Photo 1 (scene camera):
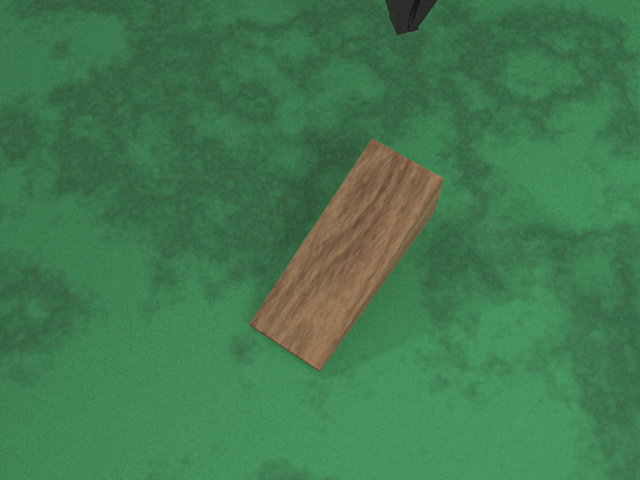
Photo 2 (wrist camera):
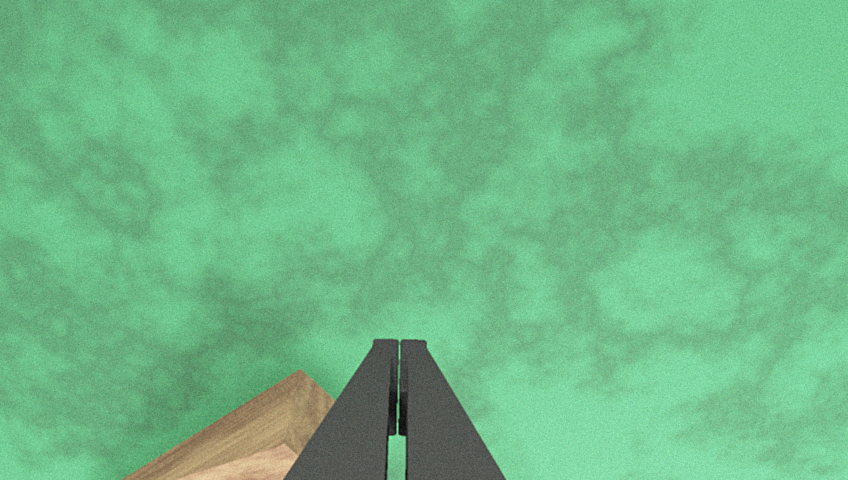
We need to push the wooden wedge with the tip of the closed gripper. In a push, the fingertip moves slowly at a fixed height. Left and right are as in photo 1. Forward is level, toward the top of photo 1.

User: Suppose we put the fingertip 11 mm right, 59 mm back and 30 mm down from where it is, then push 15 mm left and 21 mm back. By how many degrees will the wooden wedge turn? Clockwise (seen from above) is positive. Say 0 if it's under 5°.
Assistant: 0
